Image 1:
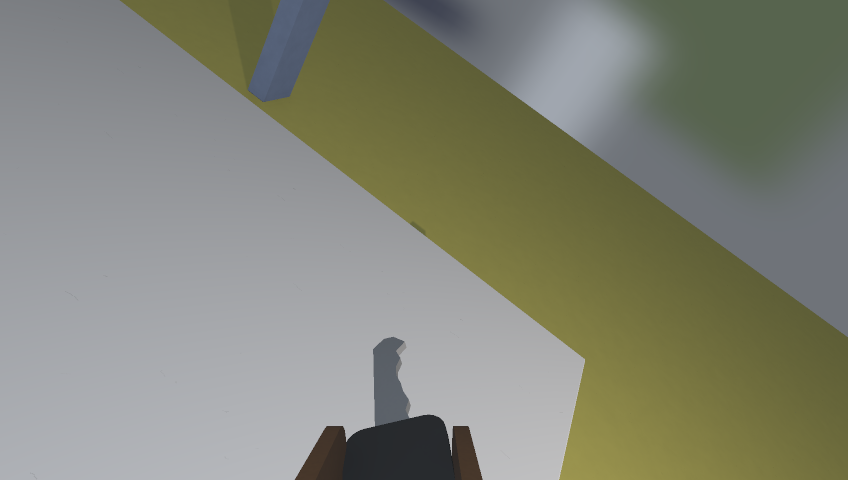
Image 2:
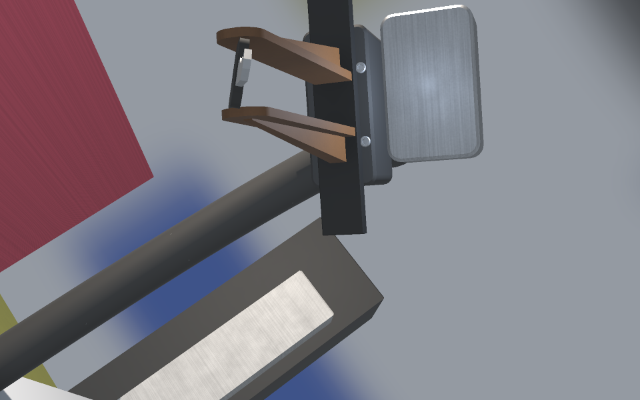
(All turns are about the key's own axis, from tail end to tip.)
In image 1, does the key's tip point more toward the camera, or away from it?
away
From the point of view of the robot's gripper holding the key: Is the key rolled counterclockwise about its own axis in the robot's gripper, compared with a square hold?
yes
